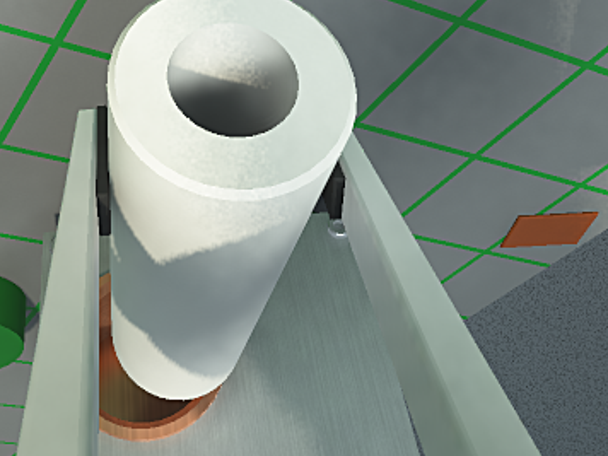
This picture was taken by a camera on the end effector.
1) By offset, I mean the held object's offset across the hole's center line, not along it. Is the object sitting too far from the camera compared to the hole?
Yes
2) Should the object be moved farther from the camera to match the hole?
No
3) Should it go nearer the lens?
Yes
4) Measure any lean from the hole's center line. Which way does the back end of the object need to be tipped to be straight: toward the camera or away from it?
The back end needs to be tipped away from the camera.
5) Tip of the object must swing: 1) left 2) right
2
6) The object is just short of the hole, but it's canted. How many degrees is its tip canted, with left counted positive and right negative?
+3°
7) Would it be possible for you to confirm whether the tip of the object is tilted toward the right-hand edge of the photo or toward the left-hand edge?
It is tilted toward the left-hand edge.
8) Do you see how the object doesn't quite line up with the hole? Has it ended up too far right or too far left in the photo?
It's ended up too far right.
